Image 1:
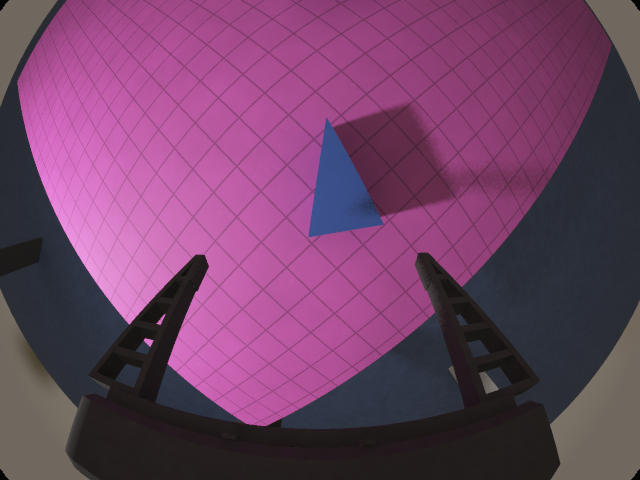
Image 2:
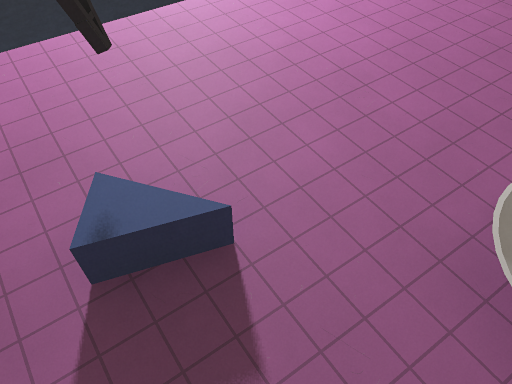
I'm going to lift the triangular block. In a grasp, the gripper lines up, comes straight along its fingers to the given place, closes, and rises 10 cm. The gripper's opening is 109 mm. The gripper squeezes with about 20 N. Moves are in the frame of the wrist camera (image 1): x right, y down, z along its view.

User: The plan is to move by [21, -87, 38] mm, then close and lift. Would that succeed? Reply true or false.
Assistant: true
